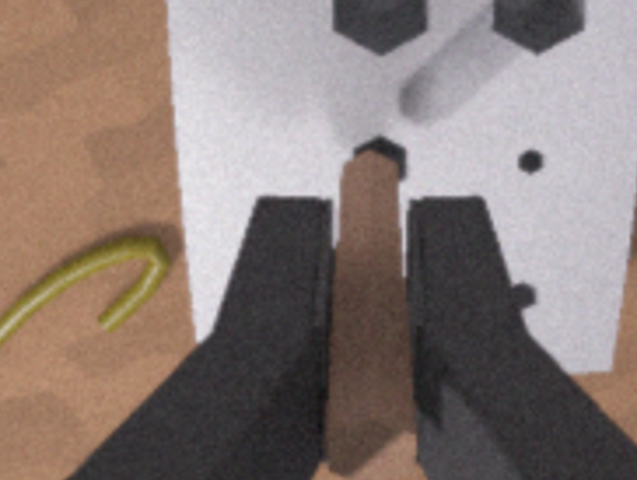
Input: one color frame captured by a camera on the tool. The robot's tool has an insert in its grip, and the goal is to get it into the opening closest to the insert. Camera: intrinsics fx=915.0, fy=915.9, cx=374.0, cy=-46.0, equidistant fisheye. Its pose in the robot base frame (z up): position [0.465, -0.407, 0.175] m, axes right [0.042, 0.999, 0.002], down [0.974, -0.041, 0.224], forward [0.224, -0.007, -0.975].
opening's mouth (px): x=380, y=163
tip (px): x=369, y=178
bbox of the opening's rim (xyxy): [353, 137, 407, 189]
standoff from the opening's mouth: 10.2 mm
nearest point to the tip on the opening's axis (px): x=381, y=190
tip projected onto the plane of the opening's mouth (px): x=369, y=152
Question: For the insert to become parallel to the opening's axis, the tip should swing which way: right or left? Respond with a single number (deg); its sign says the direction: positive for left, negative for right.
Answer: 0
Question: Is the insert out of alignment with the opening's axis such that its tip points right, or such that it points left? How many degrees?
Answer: 0°
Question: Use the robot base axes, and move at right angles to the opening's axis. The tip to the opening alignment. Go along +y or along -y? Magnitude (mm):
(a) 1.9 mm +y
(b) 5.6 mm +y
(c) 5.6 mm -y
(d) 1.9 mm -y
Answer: a
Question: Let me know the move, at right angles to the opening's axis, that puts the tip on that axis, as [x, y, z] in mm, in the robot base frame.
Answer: [2.4, 1.9, 0.0]
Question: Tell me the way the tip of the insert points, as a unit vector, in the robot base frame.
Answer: [0.00, -0.01, -1.00]
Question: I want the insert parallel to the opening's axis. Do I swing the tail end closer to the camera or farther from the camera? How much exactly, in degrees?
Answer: 0°
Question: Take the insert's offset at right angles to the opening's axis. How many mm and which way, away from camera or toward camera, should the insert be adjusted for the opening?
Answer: 2.3 mm away from the camera.
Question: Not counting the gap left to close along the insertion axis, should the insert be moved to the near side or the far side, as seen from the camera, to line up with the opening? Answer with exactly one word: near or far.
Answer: far
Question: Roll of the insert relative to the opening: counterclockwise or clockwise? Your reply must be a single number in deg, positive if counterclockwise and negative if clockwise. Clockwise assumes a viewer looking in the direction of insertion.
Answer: 0
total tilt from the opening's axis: 0°
